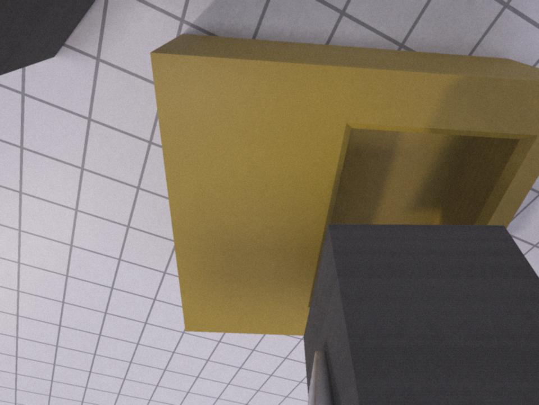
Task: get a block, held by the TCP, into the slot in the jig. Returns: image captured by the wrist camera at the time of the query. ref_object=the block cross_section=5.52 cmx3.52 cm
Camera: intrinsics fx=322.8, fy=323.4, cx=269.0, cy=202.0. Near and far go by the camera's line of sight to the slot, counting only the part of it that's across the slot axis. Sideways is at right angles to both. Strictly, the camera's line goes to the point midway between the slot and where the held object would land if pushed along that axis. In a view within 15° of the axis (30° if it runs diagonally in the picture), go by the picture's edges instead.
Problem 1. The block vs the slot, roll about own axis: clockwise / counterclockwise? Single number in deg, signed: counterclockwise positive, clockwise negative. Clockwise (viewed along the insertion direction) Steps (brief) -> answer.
Across its leading end, its midline runs from [314, 292] to [445, 292]
Matched to the slot, that would run from [315, 290] to [443, 294]
So it's rolled about 3° counterclockwise
So: 3

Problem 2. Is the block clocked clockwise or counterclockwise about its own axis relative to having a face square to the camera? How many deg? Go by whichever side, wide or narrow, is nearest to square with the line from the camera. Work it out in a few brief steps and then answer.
Across its leading end, its midline runs from [314, 292] to [445, 292]
Square to the camera, that would run from [316, 303] to [450, 279]
So it's rolled about 22° clockwise
So: 22 degrees clockwise

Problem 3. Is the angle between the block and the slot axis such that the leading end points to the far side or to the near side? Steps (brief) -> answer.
Leading end at [380, 292]
20 mm back along its center line: [402, 376]
If it were straight, that would be at [407, 367]
The difference has a component of 8.9 px to the far side
At about 2.52 px/mm, that's 8.9 / 2.52 = 3.5 mm
Its back end leans asin(3.5 / 20) = 10° that way, so its leading end points to the near side
So: Near side

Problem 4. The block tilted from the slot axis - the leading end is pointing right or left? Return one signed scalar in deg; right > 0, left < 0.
5

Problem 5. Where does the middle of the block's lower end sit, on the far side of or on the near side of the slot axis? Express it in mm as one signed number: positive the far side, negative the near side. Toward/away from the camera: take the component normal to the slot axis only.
0.1
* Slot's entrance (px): [401, 237]
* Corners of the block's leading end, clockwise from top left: [330, 224], [499, 225], [411, 335], [304, 334]
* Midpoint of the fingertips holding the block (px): [401, 371]
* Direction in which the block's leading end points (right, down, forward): [0.00, -0.71, 0.70]
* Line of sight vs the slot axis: 45 degrees
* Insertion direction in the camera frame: [0.00, -0.56, 0.83]
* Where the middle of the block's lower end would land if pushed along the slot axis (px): [365, 251]
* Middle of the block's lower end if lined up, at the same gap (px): [423, 277]
